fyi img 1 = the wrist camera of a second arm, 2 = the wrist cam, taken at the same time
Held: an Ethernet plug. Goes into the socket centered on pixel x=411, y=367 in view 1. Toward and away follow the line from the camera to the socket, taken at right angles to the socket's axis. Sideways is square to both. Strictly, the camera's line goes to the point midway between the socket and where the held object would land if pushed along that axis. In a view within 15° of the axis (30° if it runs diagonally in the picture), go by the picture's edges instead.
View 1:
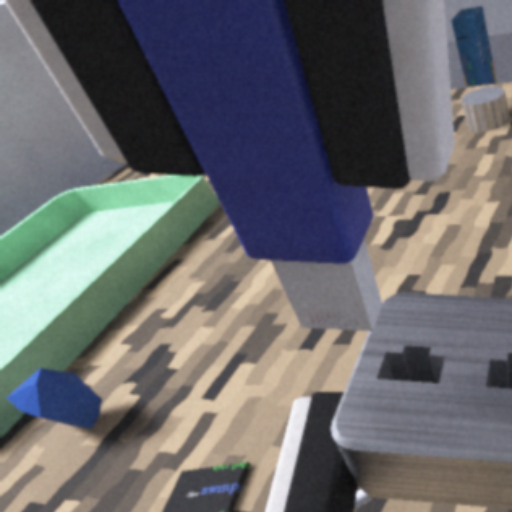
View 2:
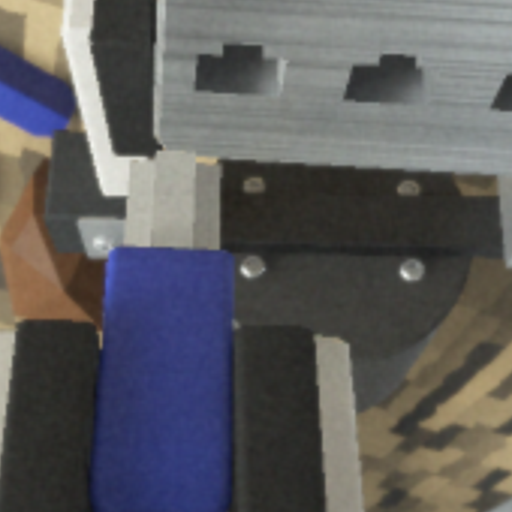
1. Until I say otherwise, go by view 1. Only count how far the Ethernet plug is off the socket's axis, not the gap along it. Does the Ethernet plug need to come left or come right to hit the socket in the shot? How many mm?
Right, 8.8 mm
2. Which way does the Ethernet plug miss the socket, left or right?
left
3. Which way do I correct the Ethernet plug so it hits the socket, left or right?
right
